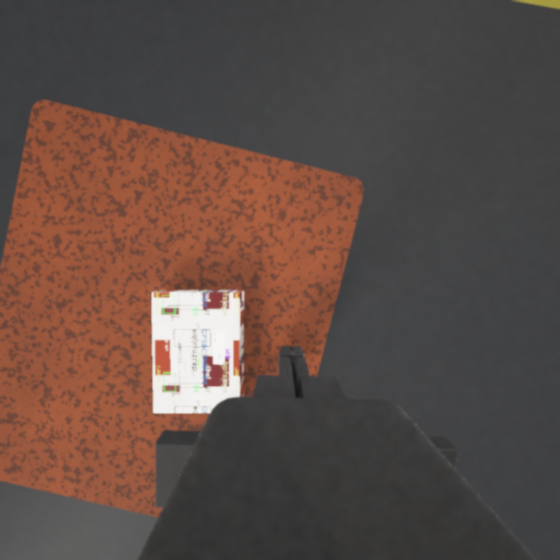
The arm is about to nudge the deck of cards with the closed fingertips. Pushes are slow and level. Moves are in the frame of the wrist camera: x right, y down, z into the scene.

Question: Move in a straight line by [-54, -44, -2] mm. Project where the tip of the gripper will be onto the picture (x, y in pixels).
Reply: [217, 301]

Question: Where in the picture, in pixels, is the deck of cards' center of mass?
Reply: [200, 349]

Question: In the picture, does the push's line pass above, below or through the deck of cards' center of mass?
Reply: Above it

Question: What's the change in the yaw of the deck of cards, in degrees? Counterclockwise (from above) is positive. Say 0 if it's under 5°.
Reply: 30
